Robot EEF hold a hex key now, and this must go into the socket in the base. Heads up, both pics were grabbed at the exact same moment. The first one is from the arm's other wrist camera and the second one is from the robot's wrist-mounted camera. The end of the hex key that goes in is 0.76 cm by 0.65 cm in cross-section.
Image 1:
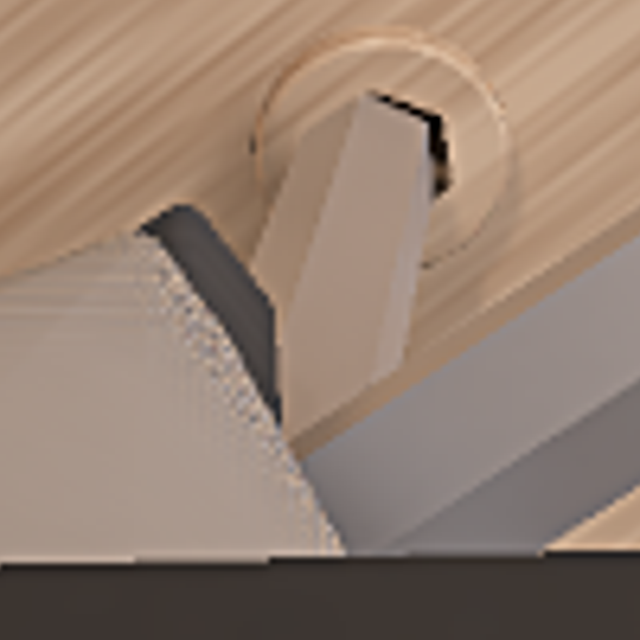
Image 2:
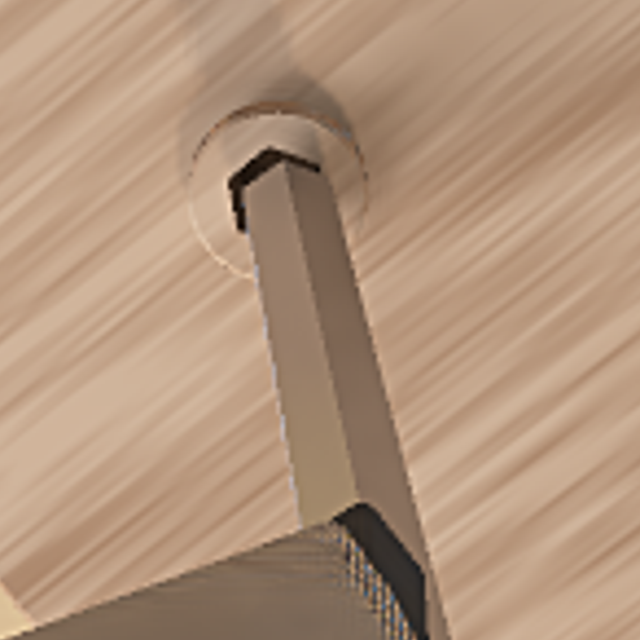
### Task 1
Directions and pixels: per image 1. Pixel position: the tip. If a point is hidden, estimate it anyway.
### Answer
(369, 160)
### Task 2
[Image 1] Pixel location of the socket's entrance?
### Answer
(383, 161)
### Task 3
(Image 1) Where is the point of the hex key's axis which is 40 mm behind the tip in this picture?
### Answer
(310, 363)
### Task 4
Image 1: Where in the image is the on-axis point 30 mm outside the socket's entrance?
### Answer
(423, 411)
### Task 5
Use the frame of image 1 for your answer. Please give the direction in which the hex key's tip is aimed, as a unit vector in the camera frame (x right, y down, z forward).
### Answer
[0.09, -0.10, 0.99]
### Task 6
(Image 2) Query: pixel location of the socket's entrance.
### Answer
(277, 197)
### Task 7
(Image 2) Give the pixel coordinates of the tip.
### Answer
(288, 204)
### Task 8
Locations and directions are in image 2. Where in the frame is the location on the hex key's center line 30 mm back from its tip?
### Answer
(331, 402)
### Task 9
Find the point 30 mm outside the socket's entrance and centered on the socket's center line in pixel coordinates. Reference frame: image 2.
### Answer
(261, 321)
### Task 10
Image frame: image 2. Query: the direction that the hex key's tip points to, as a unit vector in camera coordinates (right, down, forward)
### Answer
[-0.14, -0.42, 0.90]
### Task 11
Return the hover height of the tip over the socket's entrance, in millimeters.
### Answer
0.7 mm
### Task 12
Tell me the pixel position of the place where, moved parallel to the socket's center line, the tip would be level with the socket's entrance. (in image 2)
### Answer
(288, 201)
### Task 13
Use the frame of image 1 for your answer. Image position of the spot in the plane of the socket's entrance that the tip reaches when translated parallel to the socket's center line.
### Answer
(368, 155)
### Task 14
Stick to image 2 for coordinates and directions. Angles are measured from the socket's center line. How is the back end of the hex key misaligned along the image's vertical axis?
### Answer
Tilted down
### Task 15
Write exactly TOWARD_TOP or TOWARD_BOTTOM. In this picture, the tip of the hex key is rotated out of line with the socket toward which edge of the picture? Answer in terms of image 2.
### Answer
TOWARD_TOP
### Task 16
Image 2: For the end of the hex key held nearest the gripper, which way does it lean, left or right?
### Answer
right
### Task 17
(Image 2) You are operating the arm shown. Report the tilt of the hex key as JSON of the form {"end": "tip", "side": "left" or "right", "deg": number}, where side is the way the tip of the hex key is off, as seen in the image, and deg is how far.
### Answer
{"end": "tip", "side": "left", "deg": 6.7}
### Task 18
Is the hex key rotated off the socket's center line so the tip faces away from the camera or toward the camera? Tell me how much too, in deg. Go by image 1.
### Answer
Away, 10.6 degrees
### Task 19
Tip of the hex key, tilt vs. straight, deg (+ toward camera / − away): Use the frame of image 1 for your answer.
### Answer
-10.6°
